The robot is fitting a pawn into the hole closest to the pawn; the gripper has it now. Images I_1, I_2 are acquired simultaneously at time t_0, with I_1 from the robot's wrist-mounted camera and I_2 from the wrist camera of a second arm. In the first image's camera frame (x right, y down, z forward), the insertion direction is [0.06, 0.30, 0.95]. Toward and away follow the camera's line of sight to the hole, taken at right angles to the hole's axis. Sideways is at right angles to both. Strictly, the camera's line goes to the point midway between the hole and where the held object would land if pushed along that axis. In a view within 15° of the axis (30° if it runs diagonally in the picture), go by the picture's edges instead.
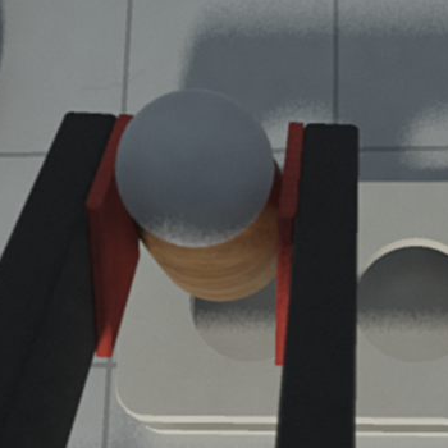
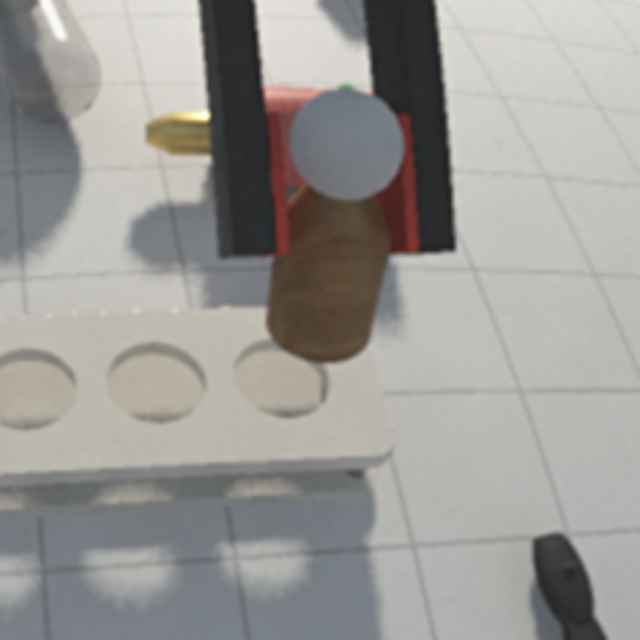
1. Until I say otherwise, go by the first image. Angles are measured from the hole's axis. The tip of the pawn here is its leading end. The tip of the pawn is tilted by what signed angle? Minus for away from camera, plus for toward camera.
-7.3°

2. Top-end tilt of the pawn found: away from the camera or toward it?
The top end is tilted 7.3° toward the camera.

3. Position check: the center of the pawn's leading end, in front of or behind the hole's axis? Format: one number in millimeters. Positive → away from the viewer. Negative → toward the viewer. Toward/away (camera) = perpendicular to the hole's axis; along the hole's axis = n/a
5

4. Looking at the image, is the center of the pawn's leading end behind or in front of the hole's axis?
behind

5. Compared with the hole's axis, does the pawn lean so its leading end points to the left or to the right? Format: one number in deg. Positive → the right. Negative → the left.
-0.5

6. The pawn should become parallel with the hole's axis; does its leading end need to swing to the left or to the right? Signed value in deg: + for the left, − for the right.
-0.5

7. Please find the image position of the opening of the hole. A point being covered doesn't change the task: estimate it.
(252, 299)

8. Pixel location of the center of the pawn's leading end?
(222, 233)

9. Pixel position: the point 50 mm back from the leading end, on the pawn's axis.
(190, 156)

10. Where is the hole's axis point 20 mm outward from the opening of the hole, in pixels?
(238, 268)

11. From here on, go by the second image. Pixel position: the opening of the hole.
(282, 377)

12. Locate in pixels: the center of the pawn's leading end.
(318, 326)

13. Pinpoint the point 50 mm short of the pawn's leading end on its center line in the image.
(350, 114)

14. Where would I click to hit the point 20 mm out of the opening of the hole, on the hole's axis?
(299, 319)

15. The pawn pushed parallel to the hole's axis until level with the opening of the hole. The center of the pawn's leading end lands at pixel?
(296, 394)

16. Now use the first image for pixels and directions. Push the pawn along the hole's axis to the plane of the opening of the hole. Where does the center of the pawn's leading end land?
(240, 272)

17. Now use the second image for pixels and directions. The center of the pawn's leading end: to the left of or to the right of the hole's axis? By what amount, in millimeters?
right, 4 mm

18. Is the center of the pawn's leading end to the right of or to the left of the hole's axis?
right

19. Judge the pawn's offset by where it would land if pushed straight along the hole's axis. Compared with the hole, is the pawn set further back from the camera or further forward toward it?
Further forward

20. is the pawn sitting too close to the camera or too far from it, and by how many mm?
too close to the camera, 3 mm
